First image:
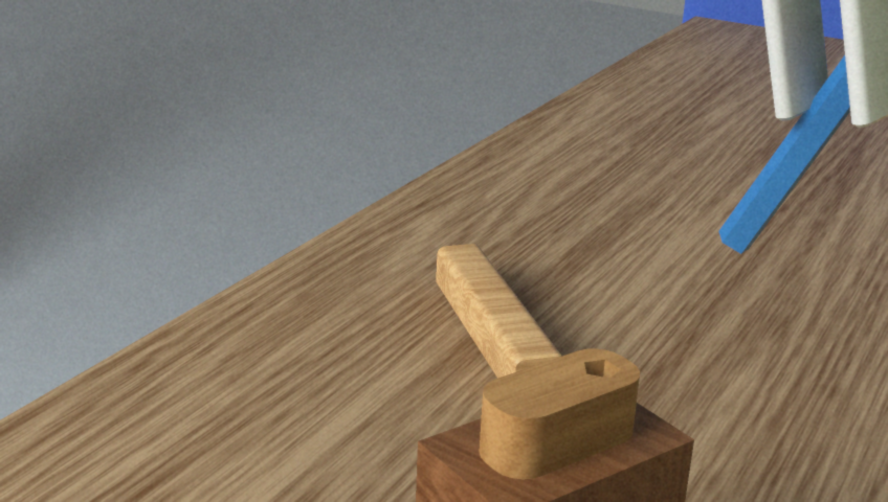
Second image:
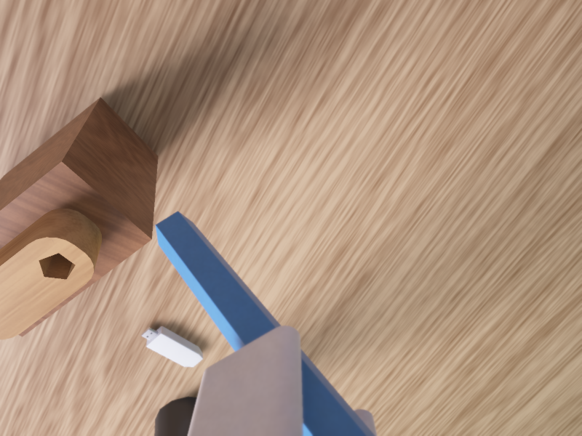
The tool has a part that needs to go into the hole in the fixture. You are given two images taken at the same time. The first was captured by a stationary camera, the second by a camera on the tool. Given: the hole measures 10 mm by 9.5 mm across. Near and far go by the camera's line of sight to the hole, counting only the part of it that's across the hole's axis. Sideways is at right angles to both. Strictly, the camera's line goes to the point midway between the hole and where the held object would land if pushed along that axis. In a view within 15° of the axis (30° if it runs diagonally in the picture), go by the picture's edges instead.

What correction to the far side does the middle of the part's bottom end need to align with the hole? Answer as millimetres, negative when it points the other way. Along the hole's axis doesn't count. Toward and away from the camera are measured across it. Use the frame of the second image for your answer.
36.6

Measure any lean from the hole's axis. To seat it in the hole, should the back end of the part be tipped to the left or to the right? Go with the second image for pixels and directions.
left
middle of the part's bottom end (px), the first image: (733, 242)
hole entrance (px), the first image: (601, 368)
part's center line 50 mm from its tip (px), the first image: (840, 95)
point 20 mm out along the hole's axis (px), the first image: (608, 302)
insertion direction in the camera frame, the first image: [-0.04, 0.91, 0.42]
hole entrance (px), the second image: (56, 267)
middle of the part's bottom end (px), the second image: (173, 229)
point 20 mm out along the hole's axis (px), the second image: (39, 311)
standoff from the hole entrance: 27.2 mm
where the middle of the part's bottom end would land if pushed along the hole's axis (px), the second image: (173, 182)
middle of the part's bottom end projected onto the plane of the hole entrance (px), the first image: (719, 328)

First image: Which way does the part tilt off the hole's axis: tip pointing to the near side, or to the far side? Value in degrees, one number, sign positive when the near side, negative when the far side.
-3.1

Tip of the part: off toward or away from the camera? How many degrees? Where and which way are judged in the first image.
Away, 3.1°
